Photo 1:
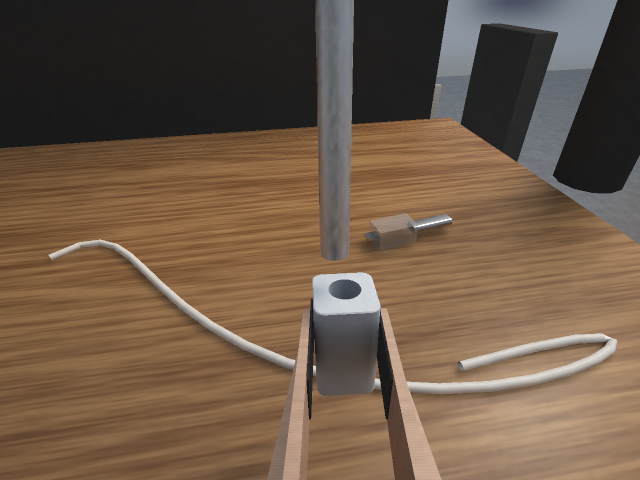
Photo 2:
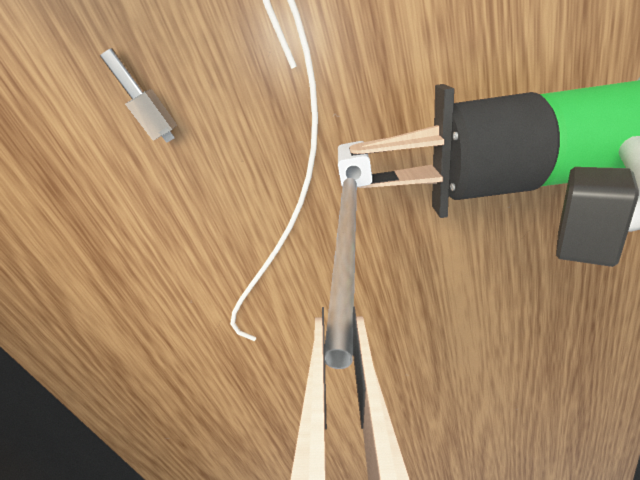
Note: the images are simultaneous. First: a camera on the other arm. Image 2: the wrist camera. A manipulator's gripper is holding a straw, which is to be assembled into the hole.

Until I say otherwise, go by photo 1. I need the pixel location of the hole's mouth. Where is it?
(344, 289)
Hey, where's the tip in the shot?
(334, 253)
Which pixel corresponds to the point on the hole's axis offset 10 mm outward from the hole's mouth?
(345, 262)
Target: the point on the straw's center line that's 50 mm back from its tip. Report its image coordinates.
(334, 79)
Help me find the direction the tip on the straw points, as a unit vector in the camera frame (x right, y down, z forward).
[0.02, 0.90, 0.43]
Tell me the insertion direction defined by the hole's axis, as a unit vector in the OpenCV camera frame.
[0.03, 0.87, 0.49]
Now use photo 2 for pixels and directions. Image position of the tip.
(349, 184)
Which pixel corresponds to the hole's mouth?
(353, 172)
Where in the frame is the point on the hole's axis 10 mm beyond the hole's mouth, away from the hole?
(354, 178)
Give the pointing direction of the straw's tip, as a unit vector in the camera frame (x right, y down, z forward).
[0.10, -0.51, 0.85]
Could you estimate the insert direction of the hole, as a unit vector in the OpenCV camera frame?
[0.03, -0.52, 0.86]
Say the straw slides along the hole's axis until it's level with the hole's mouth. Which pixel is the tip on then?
(349, 177)
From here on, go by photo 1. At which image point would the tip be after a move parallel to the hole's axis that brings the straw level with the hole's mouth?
(334, 283)
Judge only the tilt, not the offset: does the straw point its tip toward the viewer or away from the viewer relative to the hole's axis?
Toward
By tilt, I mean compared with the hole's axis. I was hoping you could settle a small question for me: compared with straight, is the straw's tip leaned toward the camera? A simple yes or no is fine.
Yes
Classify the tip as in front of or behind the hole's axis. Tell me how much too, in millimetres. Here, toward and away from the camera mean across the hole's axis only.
Behind, 3 mm
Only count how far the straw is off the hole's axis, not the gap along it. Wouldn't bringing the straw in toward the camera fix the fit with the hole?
Yes
